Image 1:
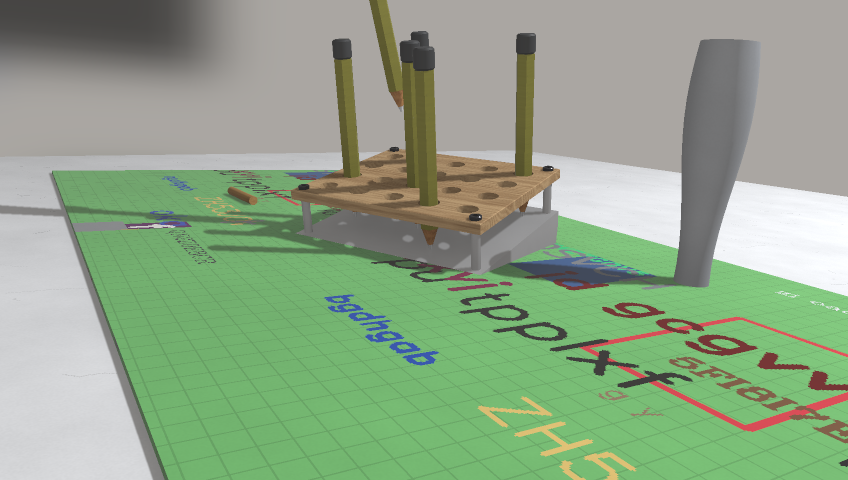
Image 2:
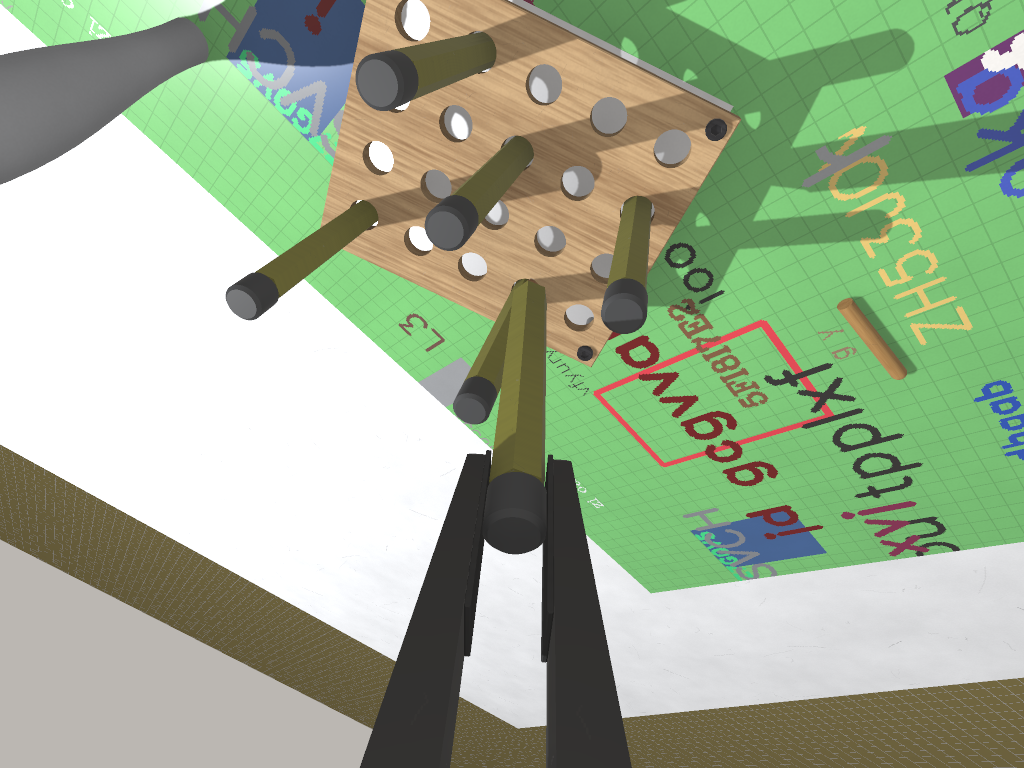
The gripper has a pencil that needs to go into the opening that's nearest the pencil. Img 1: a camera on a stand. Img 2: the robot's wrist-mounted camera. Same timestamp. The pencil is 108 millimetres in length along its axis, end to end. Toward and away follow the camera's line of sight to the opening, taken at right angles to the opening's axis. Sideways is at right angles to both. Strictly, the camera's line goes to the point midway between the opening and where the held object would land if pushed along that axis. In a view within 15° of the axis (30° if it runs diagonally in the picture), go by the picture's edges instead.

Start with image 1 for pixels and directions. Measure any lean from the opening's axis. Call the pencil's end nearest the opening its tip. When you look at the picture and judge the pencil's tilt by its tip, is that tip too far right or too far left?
The tip is too far right.
